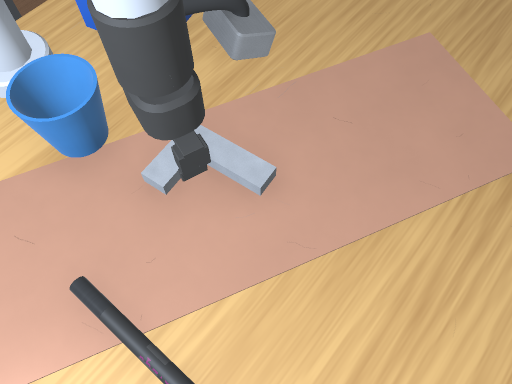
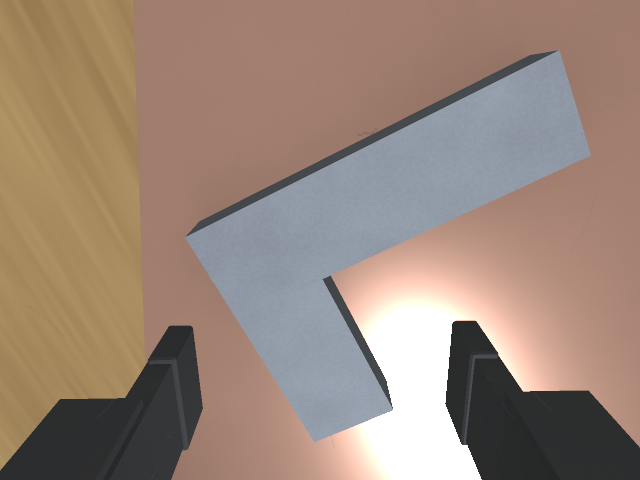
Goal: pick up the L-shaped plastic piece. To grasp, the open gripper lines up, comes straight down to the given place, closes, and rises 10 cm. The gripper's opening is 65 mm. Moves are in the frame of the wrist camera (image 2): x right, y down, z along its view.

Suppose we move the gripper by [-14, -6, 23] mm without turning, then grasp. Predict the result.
It's held firmly, and lifts cleanly.

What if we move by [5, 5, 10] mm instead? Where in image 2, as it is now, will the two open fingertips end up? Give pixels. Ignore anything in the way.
[226, 375] and [456, 371]

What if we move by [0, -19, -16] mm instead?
[178, 302] and [469, 297]

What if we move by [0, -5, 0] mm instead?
[198, 350] and [448, 346]

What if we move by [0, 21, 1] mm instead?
[199, 446] and [446, 441]
